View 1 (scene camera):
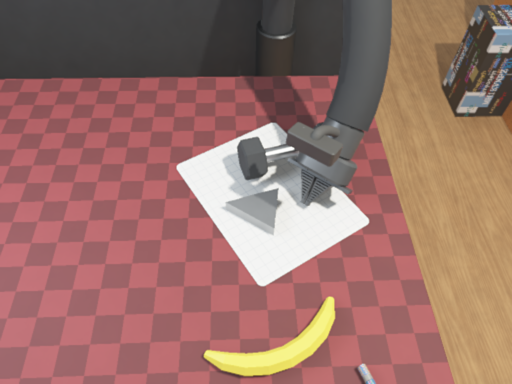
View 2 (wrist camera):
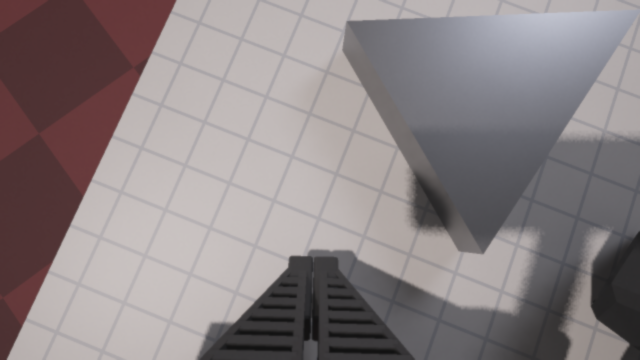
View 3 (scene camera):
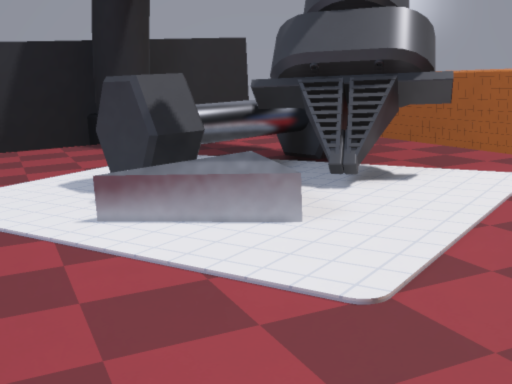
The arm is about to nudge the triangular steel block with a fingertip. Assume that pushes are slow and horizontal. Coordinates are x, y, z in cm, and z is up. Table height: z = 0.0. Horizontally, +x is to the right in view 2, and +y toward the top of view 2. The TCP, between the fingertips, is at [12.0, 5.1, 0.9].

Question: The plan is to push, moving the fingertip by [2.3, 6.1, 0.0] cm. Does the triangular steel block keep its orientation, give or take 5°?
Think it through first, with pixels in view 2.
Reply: The push goes from [313, 267] to [385, 71].
In view 2, it goes mostly up.
The center of mass is at [478, 101].
The push's line passes left of the center of mass.
Pushing up, left of the center of mass, turns it clockwise.
Answer: No

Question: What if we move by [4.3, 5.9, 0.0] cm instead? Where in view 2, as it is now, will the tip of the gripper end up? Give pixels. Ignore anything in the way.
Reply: [447, 78]

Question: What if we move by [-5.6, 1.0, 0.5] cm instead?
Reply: [119, 232]

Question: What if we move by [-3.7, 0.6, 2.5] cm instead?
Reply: [160, 249]
